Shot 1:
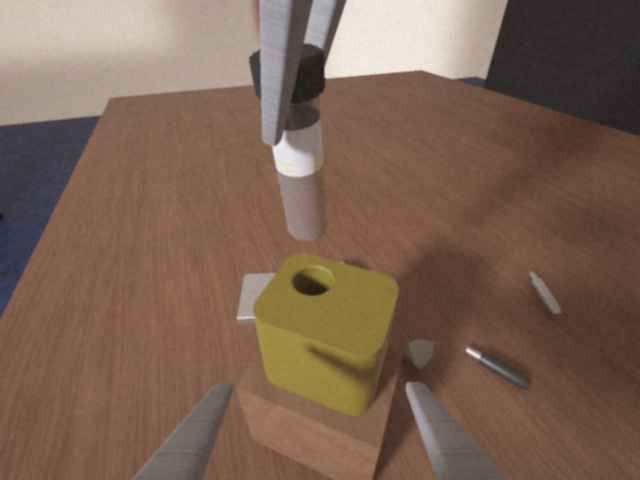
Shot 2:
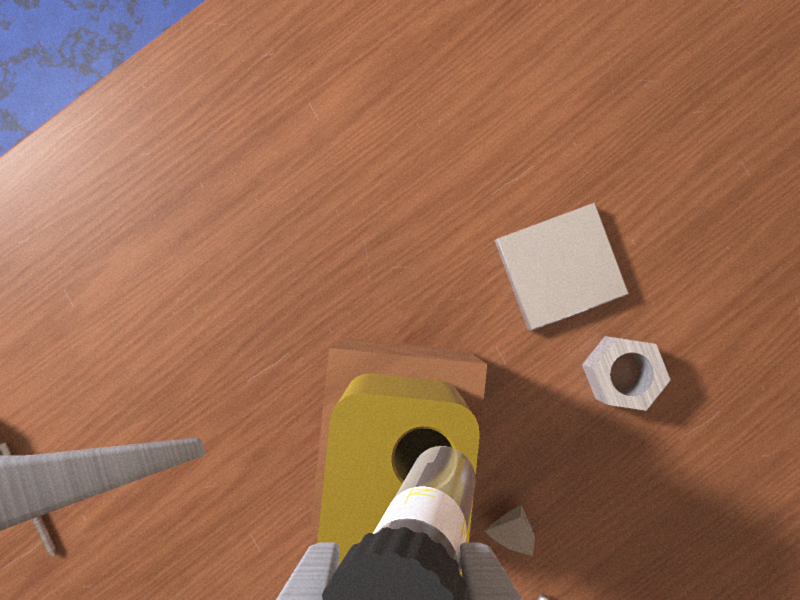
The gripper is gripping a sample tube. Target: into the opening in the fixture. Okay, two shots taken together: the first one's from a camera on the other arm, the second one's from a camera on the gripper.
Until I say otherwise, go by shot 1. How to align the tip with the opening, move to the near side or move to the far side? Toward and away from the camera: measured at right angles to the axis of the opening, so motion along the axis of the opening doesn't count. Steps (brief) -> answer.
Shot 1: tip at (307, 227), opening at (312, 279)
Shot 2: tip at (443, 476), opening at (424, 459)
Let g be the gap along the axis, d the offset away from shot 1's camera, and s the offset to the right in shot 1
s ≈ -1.5 mm
In shot 1 it looks 22.0 mm out along the axis: 0.71 g + 0.7 d = 22.0
In shot 2 it looks 4.2 mm across the axis (right is positive): 0.98 d + 0.17 s = 4.2
Solving: g = 26.5 mm, d = 4.5 mm
Final answer: Near side

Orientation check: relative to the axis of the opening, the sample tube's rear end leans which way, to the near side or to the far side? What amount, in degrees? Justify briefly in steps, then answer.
If it were straight, the sample tube would be seen about 54° from end-on
It's seen about 44° from end-on
Its rear end leans 54 - 44 = 10° to the near side, so its tip points to the far side
Final answer: 10° to the near side

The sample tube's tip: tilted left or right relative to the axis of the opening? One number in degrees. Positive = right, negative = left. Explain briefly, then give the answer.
Tip at (307, 227)
50 mm back along its center line: (293, 116)
If it were straight, that would be at (303, 104)
The difference has a component of 9.6 px left
At about 3.13 px/mm, that's 9.6 / 3.13 = 3.1 mm
Its rear end leans asin(3.1 / 50) = 4° that way, so its tip points right
Final answer: +4

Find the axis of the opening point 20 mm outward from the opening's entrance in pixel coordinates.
(311, 246)

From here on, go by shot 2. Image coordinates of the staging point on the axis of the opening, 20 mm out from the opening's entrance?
(427, 480)

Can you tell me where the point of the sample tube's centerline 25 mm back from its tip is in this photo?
(430, 512)

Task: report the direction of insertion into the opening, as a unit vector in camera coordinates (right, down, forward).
[0.00, 0.01, 1.00]

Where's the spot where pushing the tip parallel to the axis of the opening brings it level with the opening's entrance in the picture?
(437, 449)

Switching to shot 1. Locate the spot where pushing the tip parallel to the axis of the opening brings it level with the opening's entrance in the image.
(309, 273)
